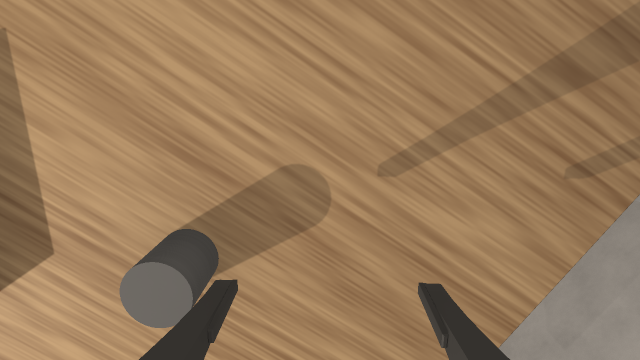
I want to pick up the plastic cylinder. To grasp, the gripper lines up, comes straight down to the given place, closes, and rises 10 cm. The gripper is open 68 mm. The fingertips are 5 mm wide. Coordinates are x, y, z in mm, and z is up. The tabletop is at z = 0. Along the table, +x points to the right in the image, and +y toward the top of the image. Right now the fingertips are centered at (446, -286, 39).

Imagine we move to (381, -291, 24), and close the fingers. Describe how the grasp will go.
It's held firmly, and lifts cleanly.

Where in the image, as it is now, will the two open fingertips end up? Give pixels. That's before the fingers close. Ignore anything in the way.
(96, 273) and (254, 275)

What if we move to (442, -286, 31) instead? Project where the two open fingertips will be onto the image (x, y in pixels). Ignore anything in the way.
(232, 273) and (401, 276)

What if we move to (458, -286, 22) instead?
(275, 264) and (436, 266)

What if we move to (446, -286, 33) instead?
(241, 276) and (414, 279)

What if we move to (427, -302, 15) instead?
(210, 288) and (359, 291)

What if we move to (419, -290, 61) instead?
(140, 326) and (348, 330)

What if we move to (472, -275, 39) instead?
(304, 257) and (489, 260)

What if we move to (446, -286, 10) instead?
(253, 251) and (402, 253)

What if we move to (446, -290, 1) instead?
(257, 251) and (398, 253)
